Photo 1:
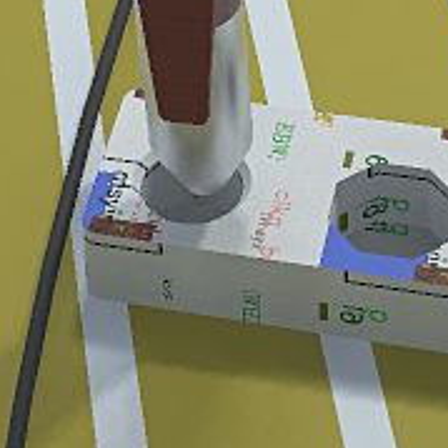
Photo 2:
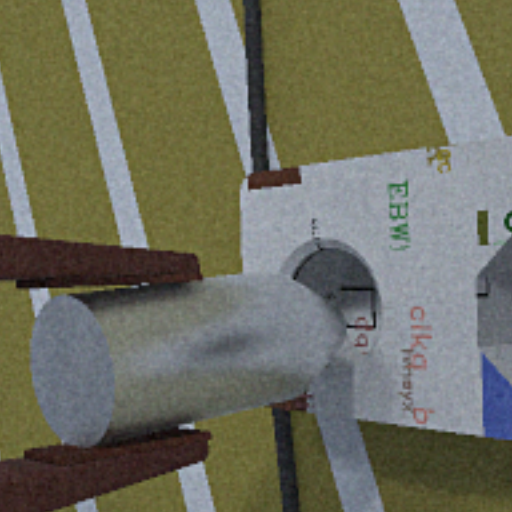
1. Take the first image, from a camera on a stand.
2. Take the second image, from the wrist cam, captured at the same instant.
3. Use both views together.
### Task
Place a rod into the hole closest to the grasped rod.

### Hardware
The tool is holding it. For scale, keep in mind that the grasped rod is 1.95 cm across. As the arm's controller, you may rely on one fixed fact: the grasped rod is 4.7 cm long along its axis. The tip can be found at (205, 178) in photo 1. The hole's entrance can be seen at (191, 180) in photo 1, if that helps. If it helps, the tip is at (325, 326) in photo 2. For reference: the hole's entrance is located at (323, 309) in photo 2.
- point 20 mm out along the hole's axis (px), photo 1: (188, 103)
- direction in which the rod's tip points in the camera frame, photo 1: [0.11, 0.79, 0.60]
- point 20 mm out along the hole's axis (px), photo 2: (234, 315)
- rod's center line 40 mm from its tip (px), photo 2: (117, 363)
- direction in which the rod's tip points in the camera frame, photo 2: [0.81, -0.09, 0.58]
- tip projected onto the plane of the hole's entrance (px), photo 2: (340, 325)
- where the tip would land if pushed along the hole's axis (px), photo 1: (205, 192)
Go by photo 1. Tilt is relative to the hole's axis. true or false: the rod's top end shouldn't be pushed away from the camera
false
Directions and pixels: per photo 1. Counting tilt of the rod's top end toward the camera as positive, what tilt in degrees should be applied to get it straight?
-3.2°
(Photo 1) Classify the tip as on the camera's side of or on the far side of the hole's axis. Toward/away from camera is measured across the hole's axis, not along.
camera's side
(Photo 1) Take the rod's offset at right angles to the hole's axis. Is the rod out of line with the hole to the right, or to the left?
right
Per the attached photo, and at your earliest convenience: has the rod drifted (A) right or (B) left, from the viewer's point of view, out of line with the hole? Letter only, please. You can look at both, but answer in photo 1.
A
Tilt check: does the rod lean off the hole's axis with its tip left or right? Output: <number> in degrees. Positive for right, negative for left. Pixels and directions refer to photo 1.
2.2
